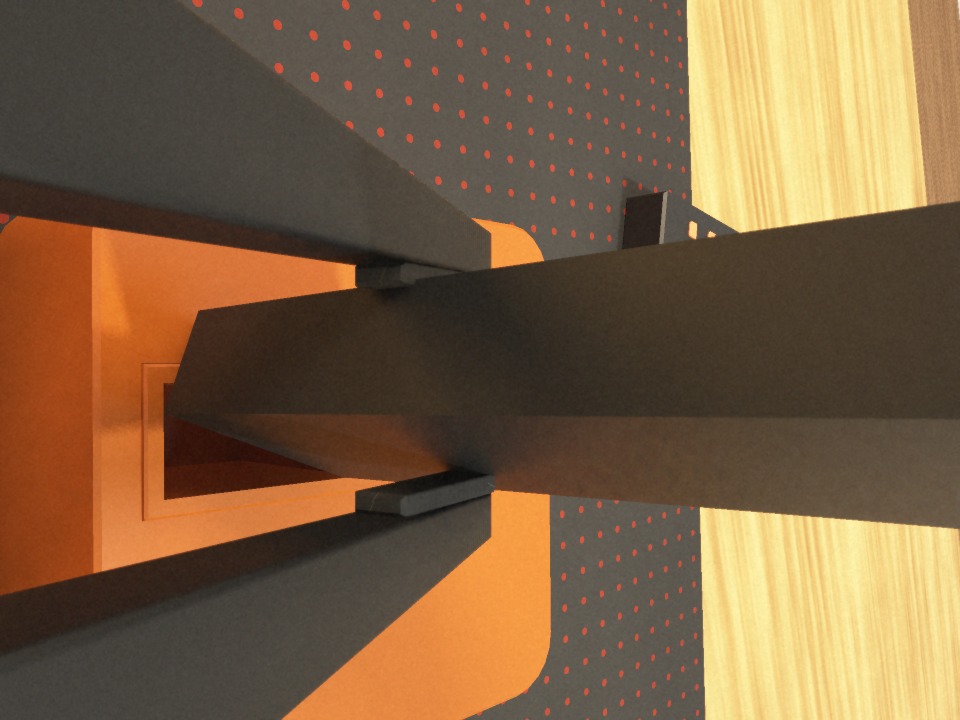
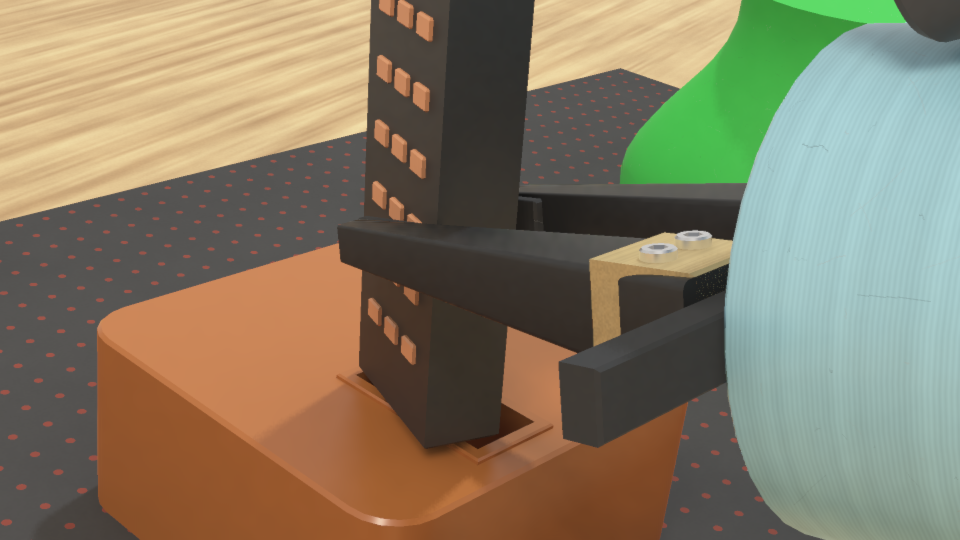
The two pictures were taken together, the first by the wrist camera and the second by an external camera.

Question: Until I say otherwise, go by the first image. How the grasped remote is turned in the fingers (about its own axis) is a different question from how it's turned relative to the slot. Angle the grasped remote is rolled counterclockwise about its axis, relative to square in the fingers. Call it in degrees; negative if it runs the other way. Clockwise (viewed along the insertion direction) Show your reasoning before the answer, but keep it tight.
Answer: Across its tip, its midline runs from (259, 442) to (284, 358)
Square in the fingers, that would run from (273, 444) to (271, 355)
So it's rolled about 21° clockwise
So: -21
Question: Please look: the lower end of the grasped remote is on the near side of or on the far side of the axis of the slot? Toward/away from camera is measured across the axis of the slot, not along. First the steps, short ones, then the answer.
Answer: The first image: tip at (272, 399), slot at (270, 433)
The second image: tip at (425, 402), slot at (443, 397)
Let g be the gap along the axis, d the offset away from the first image's camera, and s the offset downward in the first image
s ≈ -5.2 mm
In the first image it looks -0.3 mm out along the axis: 0.54 g + 0.84 d + 0.03 s = -0.3
In the second image it looks -1.3 mm out along the axis: 0.86 g + 0.37 d + 0.34 s = -1.3
Solving: g = 0.9 mm, d = -0.7 mm
So: near side
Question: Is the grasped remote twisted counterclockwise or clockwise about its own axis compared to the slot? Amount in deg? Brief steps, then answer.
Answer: Across its tip, its midline runs from (259, 442) to (284, 358)
Matched to the slot, that would run from (273, 444) to (271, 355)
So it's rolled about 21° clockwise
So: 21° clockwise
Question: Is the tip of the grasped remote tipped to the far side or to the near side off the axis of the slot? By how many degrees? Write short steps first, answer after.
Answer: If it were straight, the grasped remote would be seen about 32° from end-on
It's seen about 35° from end-on
Its rear end leans 35 - 32 = 3° to the far side, so its tip points to the near side
So: 3° to the near side
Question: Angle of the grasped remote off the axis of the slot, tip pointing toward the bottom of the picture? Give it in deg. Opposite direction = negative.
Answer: 2
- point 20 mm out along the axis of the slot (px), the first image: (350, 440)
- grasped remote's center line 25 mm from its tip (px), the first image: (382, 398)
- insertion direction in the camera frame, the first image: [-0.72, 0.01, 0.69]
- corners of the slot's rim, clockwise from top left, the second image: (355, 374), (413, 352), (534, 421), (477, 449)
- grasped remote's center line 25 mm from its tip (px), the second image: (432, 286)
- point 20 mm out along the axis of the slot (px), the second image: (454, 307)
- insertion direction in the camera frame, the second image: [-0.11, 0.90, 0.42]
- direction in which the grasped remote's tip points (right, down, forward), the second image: [-0.07, 0.91, 0.41]
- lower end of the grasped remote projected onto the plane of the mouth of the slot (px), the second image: (425, 406)
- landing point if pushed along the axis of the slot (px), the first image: (269, 399)
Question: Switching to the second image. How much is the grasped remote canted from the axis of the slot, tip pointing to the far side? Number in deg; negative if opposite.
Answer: 0
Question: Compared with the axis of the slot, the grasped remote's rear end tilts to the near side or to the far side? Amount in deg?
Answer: 0°
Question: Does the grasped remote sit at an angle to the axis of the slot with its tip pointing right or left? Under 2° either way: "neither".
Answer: right
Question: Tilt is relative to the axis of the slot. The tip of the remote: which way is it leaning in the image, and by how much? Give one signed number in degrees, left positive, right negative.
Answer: -3°
